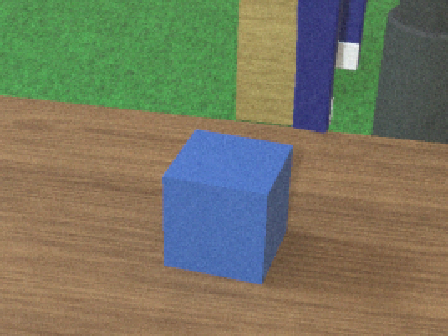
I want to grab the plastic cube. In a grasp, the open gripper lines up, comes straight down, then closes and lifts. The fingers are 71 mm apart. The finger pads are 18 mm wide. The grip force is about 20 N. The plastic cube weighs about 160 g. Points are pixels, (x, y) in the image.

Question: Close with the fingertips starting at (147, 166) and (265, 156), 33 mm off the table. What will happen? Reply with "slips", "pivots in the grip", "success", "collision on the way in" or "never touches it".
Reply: slips
